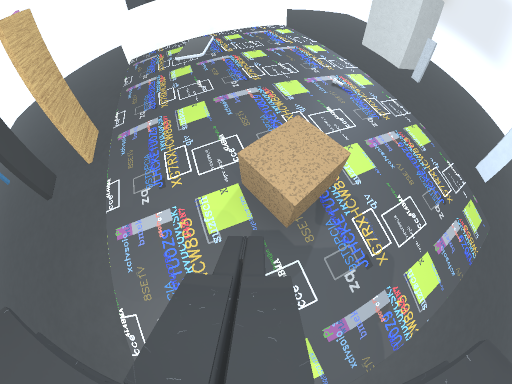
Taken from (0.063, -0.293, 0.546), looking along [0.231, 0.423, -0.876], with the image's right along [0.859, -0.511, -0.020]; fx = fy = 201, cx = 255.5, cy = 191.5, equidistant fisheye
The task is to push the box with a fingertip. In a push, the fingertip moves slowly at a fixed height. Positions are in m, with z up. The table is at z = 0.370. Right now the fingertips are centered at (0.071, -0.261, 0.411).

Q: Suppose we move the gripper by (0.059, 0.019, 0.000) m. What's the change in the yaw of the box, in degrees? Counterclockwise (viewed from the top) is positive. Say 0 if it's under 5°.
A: 19

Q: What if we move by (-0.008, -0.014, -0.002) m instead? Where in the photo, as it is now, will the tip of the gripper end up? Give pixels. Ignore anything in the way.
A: (245, 270)

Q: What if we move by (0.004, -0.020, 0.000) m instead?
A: (266, 269)

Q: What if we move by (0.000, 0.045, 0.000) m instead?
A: (216, 197)
